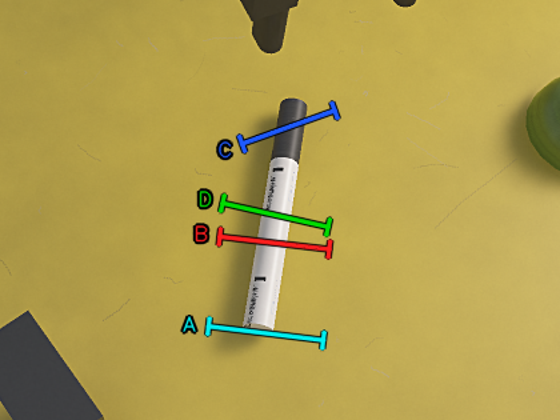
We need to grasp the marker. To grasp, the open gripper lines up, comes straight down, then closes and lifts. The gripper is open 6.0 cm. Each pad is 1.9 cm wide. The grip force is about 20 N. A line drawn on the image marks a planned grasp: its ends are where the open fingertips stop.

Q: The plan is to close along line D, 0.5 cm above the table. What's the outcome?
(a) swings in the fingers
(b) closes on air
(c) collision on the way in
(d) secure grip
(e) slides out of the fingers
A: e
